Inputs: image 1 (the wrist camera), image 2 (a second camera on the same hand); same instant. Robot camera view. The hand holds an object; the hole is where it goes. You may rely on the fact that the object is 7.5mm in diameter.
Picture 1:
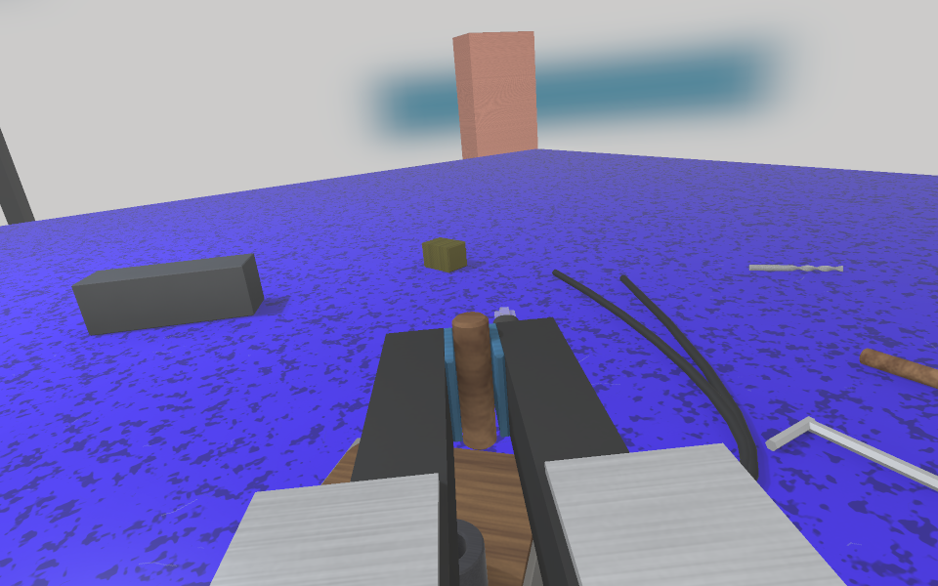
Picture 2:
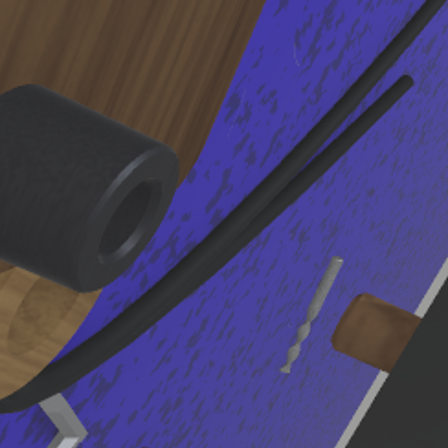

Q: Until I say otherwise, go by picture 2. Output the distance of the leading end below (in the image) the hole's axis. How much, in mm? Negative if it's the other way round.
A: 0.2
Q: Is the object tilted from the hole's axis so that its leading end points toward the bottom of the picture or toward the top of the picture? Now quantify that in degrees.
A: 0°
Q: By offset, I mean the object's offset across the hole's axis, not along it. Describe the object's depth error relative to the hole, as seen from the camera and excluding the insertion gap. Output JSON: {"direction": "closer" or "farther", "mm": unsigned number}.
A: {"direction": "farther", "mm": 13.4}
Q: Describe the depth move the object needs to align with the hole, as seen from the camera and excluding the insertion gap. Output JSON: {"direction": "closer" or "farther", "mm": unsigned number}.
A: {"direction": "closer", "mm": 13.4}
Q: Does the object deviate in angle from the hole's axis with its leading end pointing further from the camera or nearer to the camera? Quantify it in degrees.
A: 0°
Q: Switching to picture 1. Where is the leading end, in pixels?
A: (480, 441)
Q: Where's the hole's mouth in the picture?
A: (446, 545)
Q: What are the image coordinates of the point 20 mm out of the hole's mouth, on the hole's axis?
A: (437, 470)
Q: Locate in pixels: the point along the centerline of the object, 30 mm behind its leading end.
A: (469, 317)
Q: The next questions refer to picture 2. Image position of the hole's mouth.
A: (131, 221)
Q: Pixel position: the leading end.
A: (344, 318)
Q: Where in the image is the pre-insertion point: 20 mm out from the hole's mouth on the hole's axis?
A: (337, 313)
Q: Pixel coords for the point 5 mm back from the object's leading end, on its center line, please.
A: (387, 337)
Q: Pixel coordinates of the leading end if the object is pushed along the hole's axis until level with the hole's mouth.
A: (170, 240)
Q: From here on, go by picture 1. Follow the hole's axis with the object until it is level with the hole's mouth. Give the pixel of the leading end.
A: (486, 509)
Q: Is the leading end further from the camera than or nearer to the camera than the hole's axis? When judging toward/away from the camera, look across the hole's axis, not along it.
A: Further
